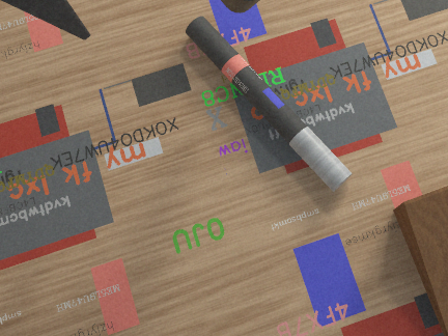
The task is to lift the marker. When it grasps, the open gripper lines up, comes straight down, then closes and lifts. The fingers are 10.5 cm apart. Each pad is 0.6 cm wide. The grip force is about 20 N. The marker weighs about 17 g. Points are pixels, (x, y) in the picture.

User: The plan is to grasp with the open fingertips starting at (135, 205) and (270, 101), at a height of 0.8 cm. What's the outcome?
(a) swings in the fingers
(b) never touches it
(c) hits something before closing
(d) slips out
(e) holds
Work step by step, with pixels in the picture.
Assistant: Way in: a finger hits the marker at (272, 99).
Answer: c
